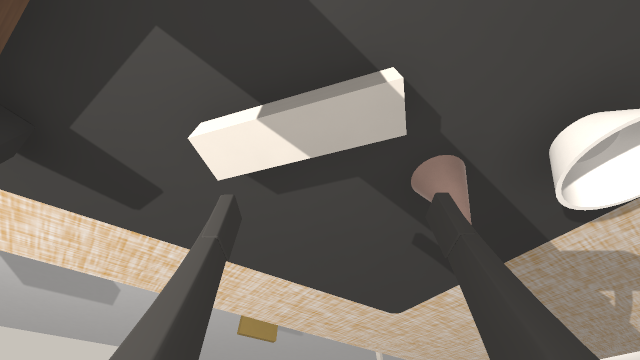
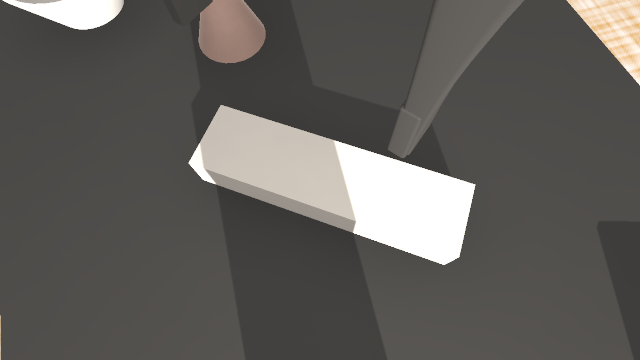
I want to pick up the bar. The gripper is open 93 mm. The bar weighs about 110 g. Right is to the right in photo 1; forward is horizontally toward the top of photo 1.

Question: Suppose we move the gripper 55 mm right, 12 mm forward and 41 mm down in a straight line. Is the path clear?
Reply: Yes.
